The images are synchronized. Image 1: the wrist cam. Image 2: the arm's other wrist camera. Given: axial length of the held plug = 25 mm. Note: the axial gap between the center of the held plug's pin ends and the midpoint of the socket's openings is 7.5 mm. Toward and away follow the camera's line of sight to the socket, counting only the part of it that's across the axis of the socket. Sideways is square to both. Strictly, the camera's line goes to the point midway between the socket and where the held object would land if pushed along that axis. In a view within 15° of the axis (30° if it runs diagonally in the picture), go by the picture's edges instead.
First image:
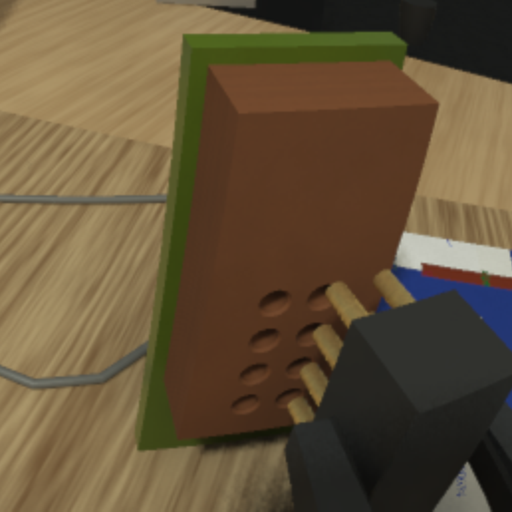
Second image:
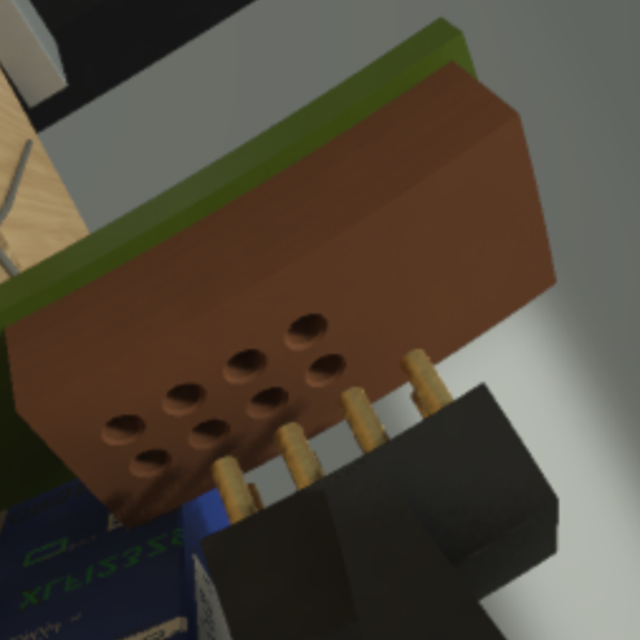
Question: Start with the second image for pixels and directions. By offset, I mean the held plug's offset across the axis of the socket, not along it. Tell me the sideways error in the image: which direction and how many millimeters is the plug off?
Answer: Right, 9.2 mm

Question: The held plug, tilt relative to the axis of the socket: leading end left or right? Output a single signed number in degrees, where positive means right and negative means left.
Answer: -1

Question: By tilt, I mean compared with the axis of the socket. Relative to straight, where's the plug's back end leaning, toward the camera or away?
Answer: It's leaning away from the camera.
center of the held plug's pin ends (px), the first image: (337, 345)
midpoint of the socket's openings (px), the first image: (283, 355)
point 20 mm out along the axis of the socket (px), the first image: (322, 451)
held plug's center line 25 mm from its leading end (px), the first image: (424, 471)
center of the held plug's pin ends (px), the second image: (326, 428)
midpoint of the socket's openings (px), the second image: (226, 401)
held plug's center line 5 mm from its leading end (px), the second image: (343, 462)
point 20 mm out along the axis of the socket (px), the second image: (277, 532)
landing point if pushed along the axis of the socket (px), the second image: (304, 385)
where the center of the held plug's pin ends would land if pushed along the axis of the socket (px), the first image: (320, 312)
